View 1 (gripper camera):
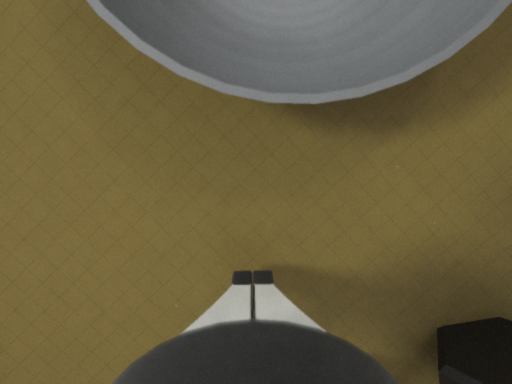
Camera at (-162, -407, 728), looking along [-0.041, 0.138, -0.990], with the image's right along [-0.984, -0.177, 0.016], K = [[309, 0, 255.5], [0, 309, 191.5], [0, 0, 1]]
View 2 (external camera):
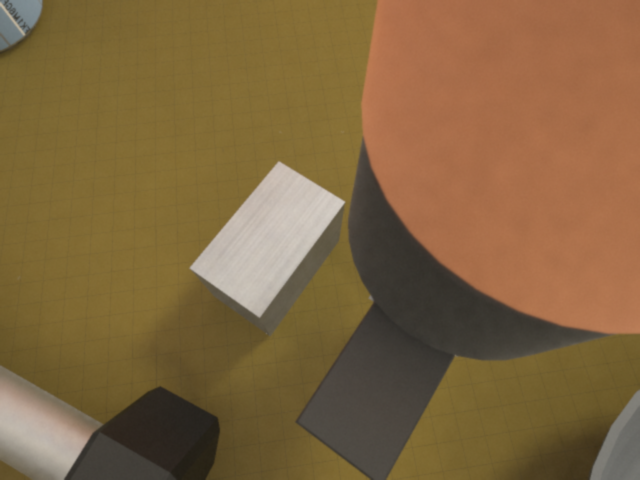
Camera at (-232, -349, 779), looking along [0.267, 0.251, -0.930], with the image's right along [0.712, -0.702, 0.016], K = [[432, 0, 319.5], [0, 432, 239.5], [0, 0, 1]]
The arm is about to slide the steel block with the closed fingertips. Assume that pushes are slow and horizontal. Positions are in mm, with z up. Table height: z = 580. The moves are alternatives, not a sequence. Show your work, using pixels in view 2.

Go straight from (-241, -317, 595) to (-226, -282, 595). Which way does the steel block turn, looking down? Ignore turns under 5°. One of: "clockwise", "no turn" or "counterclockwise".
Center of mass: (274, 252)
Path: (242, 365) to (216, 282)
Looking along the push, its line passes 28 mm left of the center of mass.
Pushing on the left turns it clockwise.
Answer: clockwise

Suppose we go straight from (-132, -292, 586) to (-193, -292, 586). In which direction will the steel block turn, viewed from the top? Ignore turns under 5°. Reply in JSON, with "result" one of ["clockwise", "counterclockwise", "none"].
Center of mass: (274, 252)
Path: (373, 177) to (287, 254)
The line of the push goes through the center of mass.
That leaves almost no lever to turn it.
Answer: {"result": "none"}

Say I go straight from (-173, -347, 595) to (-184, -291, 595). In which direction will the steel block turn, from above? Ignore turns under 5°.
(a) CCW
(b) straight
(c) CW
Center of mass: (274, 252)
Path: (406, 305) to (299, 235)
Looking along the push, its line passes 15 mm right of the center of mass.
Pushing on the right turns it counterclockwise.
Answer: a
